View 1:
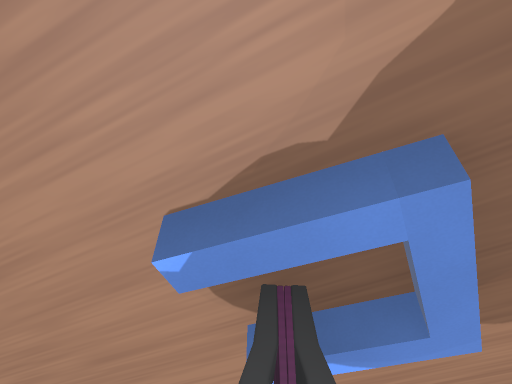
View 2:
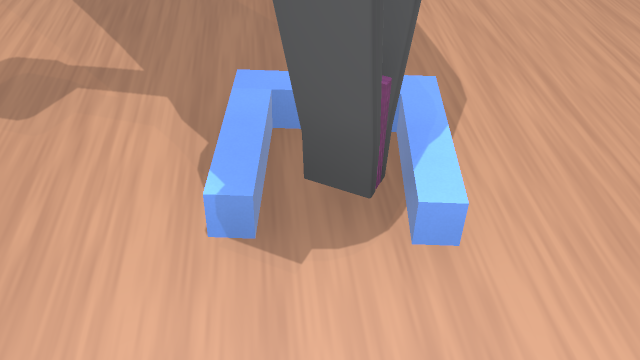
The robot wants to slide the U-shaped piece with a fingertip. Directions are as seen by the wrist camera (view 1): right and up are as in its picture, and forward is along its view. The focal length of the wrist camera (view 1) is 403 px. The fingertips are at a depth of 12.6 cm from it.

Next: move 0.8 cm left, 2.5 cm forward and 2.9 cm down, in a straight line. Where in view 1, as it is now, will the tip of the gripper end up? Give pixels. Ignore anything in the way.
[254, 363]

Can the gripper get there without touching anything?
No

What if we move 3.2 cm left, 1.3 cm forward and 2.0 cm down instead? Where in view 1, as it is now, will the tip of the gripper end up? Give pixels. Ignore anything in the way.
[185, 354]

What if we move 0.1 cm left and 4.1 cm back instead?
[289, 361]
